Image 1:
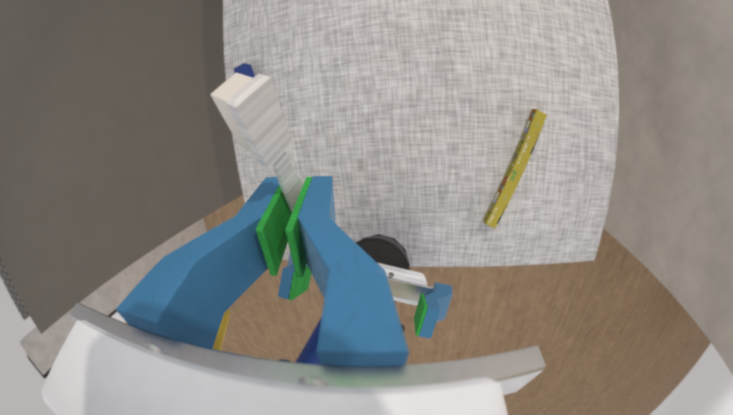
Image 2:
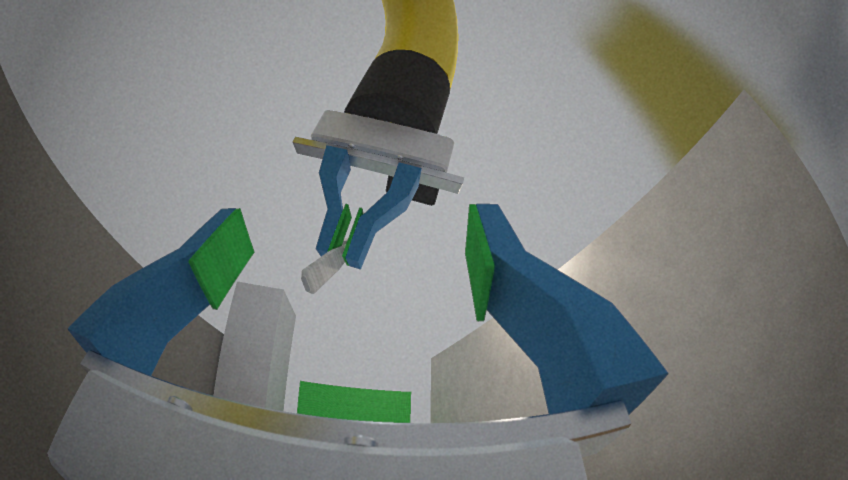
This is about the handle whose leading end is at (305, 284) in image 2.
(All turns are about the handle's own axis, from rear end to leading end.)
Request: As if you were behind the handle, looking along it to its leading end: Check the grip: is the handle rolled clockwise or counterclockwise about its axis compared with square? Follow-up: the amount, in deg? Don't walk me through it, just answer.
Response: Clockwise, 32°

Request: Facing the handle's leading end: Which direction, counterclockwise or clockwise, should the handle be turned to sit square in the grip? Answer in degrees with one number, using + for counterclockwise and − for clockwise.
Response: -32
